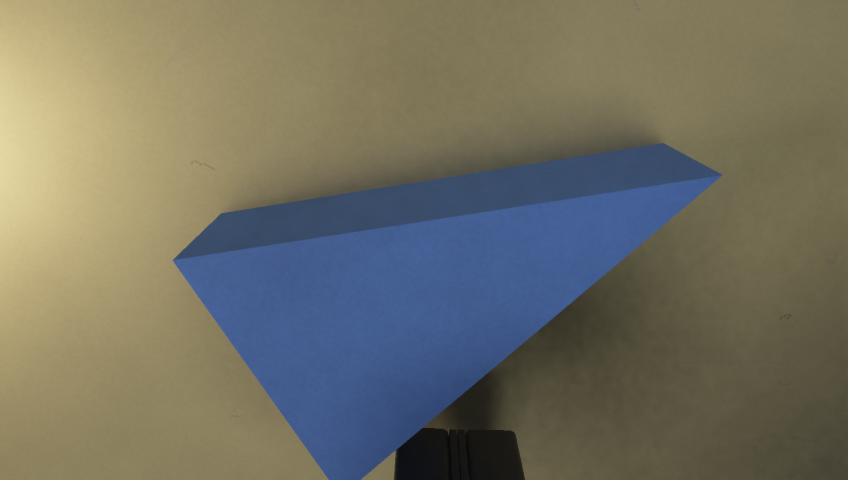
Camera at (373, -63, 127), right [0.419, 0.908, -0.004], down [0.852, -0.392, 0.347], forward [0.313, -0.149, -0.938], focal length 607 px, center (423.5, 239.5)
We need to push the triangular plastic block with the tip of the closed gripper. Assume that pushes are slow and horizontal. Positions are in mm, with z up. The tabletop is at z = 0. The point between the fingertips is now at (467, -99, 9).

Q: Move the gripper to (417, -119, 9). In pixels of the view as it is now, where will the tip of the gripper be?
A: (276, 325)

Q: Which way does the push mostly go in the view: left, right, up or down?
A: left

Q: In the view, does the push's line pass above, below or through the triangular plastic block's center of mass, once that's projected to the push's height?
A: Below it

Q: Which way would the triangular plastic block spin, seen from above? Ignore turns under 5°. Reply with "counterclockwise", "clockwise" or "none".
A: clockwise

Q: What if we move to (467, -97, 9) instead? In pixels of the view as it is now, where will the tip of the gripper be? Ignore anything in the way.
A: (461, 458)

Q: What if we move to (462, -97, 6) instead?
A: (453, 434)
